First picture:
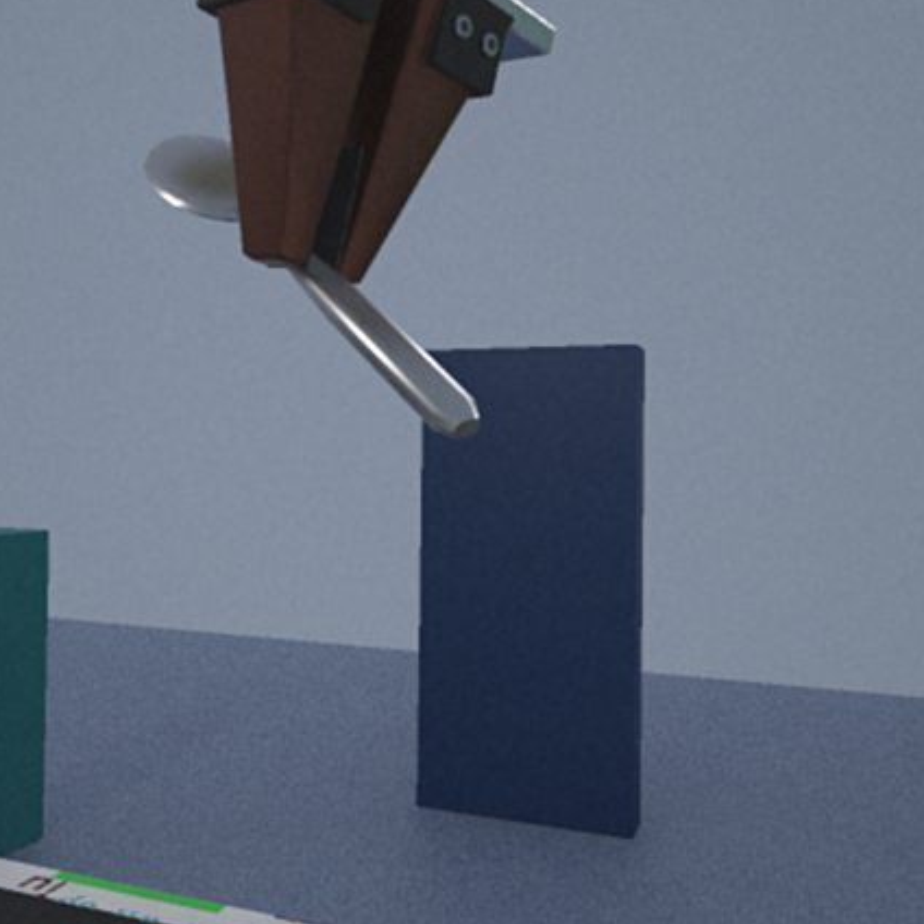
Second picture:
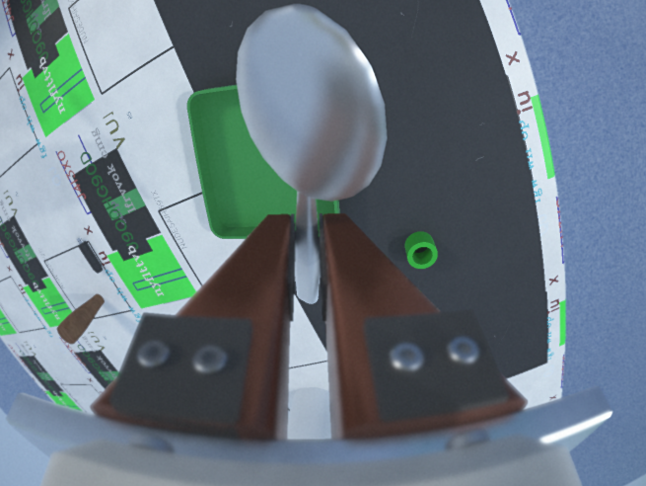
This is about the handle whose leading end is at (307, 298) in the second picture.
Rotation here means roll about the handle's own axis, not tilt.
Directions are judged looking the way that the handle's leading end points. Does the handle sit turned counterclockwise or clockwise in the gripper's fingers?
clockwise

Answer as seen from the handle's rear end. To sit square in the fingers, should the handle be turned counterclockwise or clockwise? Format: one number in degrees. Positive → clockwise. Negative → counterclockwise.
-31
